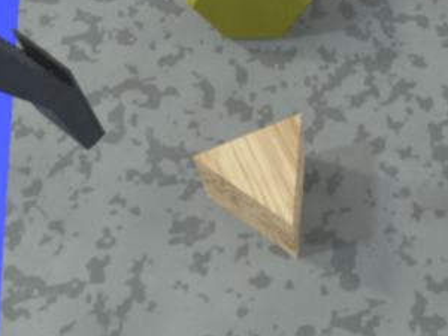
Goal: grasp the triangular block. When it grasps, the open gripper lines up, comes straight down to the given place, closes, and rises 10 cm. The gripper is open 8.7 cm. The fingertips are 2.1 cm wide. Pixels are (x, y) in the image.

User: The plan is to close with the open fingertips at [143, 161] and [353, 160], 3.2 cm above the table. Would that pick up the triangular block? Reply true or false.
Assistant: true
